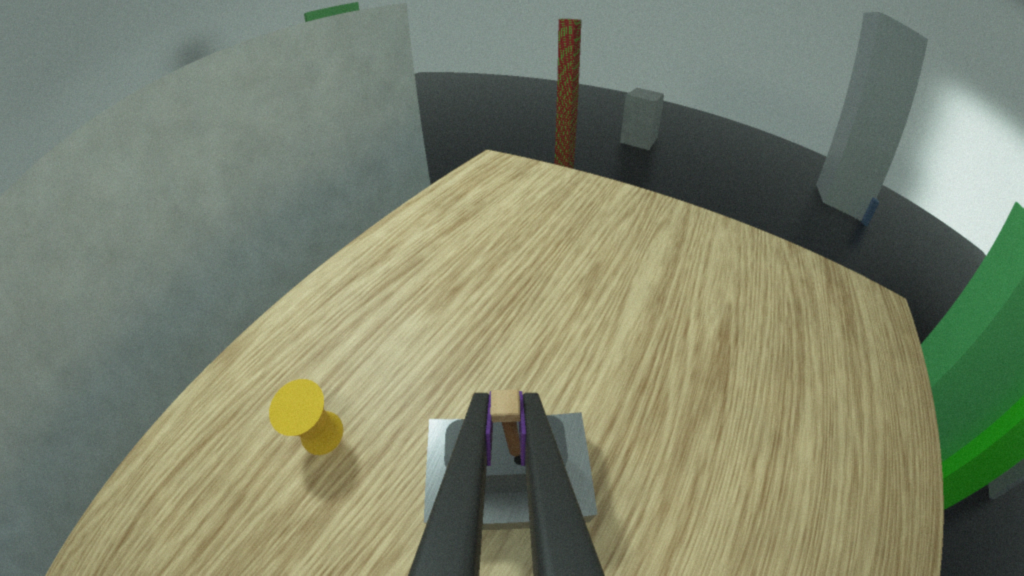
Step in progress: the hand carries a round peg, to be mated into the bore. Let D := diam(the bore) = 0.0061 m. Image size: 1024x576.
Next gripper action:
Tilt the round peg's rear end 3° right and 3° farther from the camera, pivoting on its bottom. Shift the round peg 2.0 mm right and 1.9 mm farther from the camera. Then push it straight in.

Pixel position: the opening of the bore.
(519, 459)

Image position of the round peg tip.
(515, 450)

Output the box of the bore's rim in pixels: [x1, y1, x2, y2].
[513, 454, 525, 464]

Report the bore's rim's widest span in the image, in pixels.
11

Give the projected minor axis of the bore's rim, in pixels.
10

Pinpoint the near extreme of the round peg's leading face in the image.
(515, 456)

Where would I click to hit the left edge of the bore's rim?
(513, 459)

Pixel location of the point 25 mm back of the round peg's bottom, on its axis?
(511, 433)

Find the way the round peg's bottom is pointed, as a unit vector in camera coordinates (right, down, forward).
[0.07, 0.68, 0.73]

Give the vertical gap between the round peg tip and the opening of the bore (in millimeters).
19.5

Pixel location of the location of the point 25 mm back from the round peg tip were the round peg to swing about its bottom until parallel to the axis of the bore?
(514, 430)

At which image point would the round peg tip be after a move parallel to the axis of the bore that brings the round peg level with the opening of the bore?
(515, 463)
